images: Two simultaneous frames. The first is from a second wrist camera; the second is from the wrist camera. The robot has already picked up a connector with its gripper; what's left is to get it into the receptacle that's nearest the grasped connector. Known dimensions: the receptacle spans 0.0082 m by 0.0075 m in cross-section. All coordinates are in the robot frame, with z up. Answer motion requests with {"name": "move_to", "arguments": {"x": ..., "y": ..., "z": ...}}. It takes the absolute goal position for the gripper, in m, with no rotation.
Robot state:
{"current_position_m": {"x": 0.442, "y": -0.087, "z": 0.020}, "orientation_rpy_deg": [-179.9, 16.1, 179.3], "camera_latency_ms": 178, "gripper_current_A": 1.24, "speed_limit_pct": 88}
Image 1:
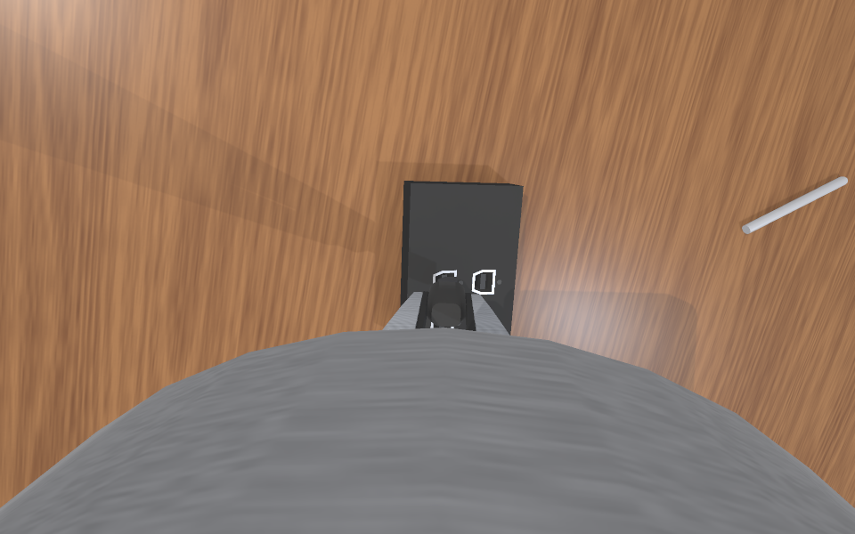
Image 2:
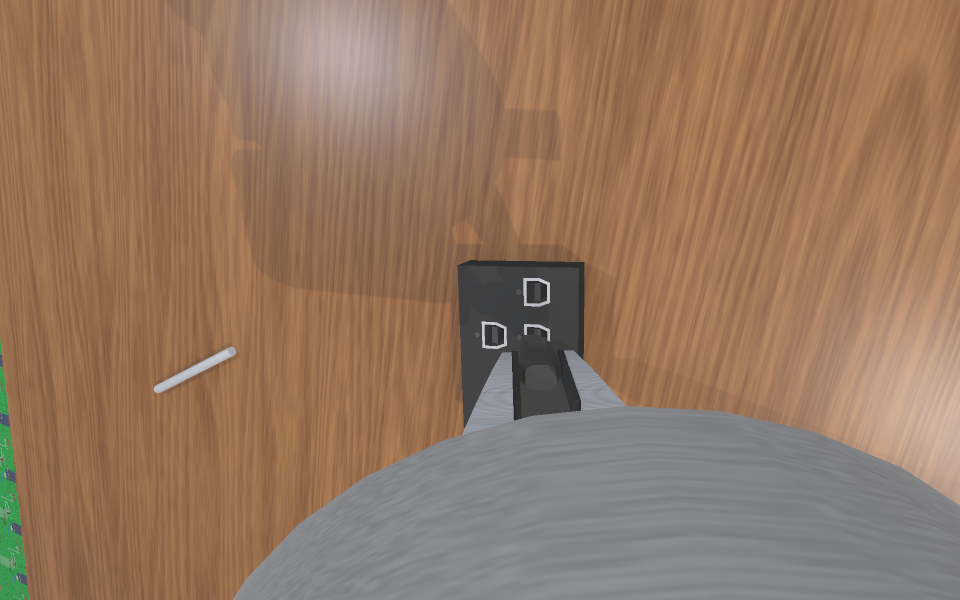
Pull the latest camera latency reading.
178 ms

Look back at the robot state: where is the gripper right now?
{"x": 0.442, "y": -0.087, "z": 0.020}
